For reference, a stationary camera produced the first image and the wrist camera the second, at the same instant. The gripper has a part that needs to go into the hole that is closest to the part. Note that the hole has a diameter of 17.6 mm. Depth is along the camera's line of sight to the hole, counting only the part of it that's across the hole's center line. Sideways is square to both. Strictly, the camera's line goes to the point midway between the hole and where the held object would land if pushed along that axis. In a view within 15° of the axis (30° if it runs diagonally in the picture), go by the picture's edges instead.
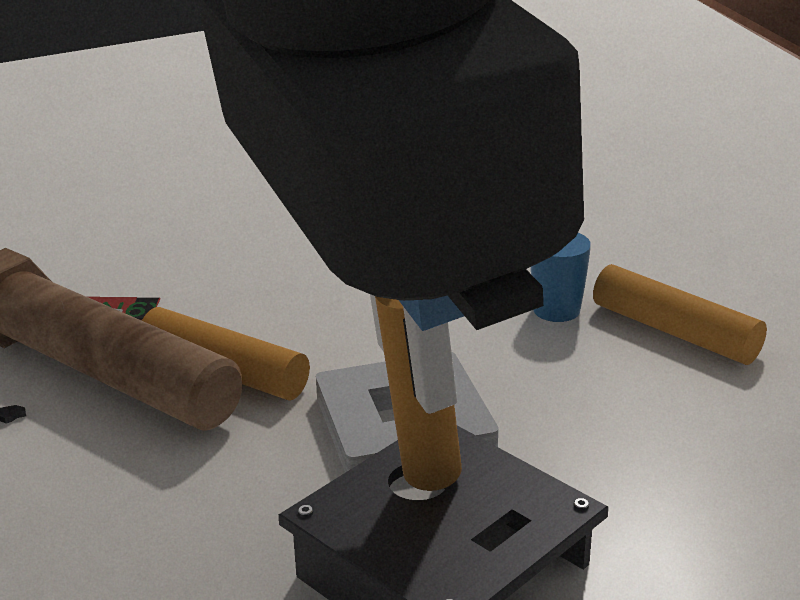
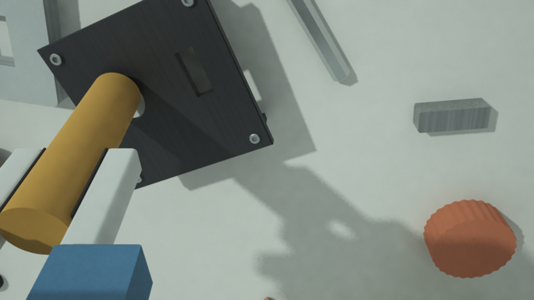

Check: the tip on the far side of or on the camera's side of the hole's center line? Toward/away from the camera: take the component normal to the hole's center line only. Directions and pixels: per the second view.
camera's side
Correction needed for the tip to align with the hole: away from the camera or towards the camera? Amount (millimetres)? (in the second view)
3 mm away
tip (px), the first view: (432, 469)
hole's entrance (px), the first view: (418, 480)
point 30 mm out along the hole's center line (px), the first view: (417, 395)
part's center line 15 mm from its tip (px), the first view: (427, 431)
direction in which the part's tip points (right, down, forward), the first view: [0.12, 0.80, 0.59]
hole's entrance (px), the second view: (122, 101)
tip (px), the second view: (117, 93)
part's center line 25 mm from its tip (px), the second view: (93, 133)
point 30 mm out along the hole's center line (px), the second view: (85, 139)
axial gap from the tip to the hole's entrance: 3 mm
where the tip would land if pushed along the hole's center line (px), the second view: (120, 90)
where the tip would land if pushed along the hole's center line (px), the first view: (432, 477)
